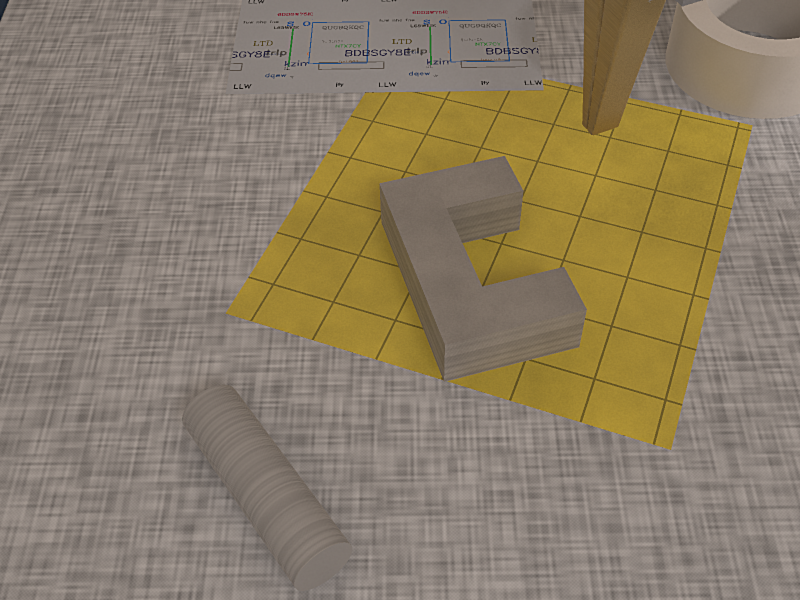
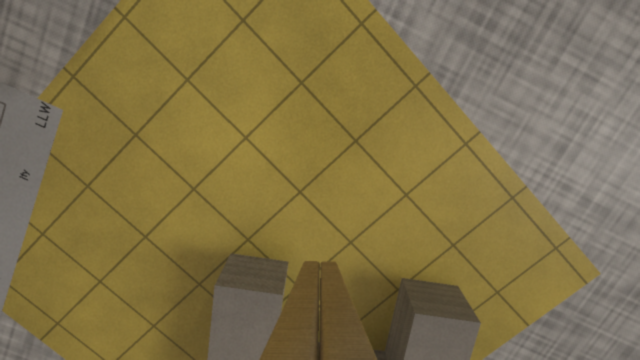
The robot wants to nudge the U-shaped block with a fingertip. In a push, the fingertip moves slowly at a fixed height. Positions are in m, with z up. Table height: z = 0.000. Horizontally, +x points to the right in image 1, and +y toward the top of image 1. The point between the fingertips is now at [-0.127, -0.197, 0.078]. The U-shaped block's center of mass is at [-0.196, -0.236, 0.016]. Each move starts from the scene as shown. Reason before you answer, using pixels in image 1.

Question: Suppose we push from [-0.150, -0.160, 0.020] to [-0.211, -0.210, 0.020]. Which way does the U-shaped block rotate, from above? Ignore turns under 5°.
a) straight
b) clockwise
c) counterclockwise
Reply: Center of mass: [465, 265]
Path: [538, 161] to [436, 224]
Looking along the push, its line passes 0.030 m right of the center of mass.
Pushing on the right turns it counterclockwise.
Answer: c

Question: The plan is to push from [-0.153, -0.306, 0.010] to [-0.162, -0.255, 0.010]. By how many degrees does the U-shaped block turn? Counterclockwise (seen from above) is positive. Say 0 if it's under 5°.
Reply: Center of mass: [465, 265]
Path: [557, 377] to [530, 298]
Looking along the push, its line passes 0.031 m right of the center of mass.
Pushing on the right turns it counterclockwise.
Answer: 15
